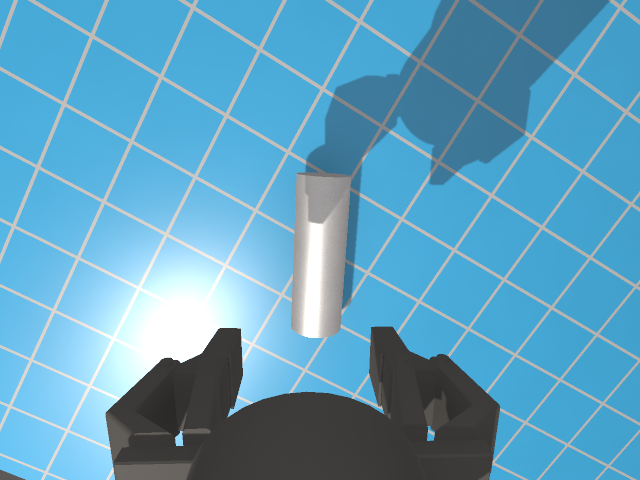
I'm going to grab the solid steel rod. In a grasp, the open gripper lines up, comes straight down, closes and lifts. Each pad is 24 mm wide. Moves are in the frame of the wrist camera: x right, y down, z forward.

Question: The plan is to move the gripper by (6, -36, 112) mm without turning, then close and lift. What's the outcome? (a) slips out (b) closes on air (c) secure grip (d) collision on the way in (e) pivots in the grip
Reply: c
